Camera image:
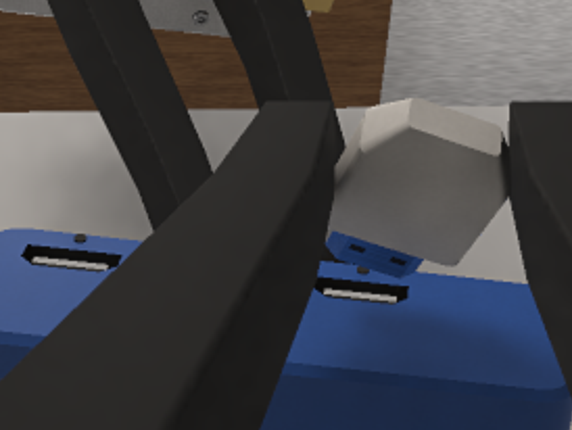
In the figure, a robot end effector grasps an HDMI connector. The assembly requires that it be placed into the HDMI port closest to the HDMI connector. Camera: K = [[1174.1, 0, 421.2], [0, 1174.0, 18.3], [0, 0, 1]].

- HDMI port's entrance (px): [361, 291]
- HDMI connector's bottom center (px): [370, 256]
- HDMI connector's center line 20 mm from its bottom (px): [419, 182]
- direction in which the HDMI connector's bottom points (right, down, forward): [-0.36, 0.64, 0.68]
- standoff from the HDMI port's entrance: 9.9 mm
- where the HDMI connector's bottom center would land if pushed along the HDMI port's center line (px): [362, 312]
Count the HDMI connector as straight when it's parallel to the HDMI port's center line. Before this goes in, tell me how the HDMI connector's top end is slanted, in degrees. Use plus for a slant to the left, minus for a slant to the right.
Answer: -15°
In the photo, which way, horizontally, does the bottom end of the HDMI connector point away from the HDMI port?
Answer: Left
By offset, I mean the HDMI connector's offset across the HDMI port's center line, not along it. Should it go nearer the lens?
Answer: No
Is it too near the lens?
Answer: Yes
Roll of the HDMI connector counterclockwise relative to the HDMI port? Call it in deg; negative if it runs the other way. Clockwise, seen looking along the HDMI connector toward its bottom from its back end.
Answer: 0
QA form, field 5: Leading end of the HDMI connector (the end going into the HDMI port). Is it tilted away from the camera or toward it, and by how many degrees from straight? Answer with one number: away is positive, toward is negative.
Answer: 23°
